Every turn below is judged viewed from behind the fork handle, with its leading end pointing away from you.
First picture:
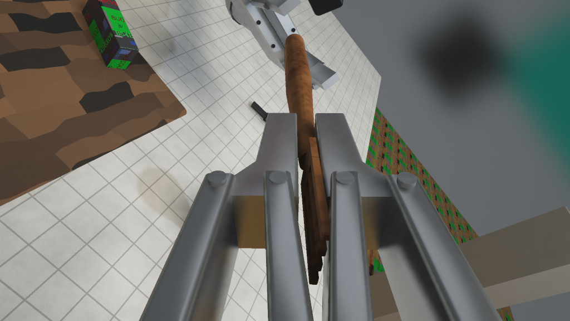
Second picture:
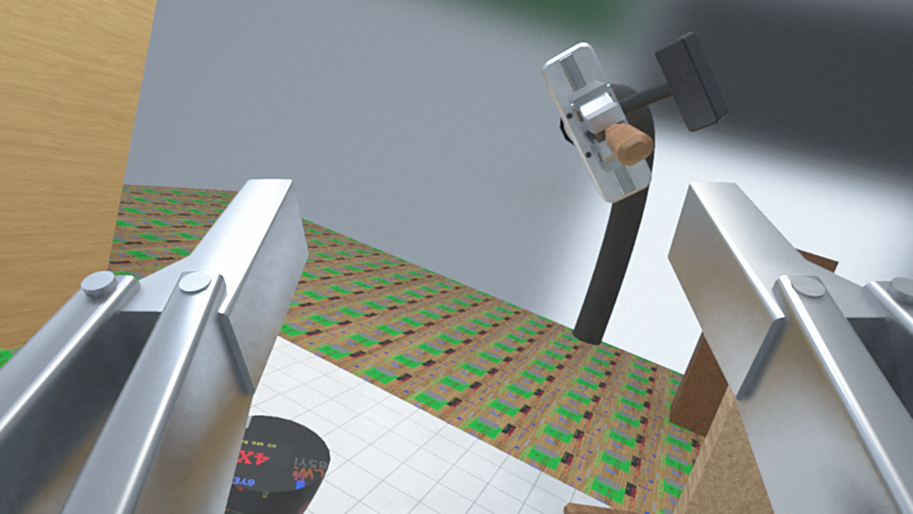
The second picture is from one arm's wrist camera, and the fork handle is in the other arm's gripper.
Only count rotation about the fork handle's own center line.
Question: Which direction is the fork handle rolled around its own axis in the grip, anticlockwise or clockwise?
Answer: Clockwise
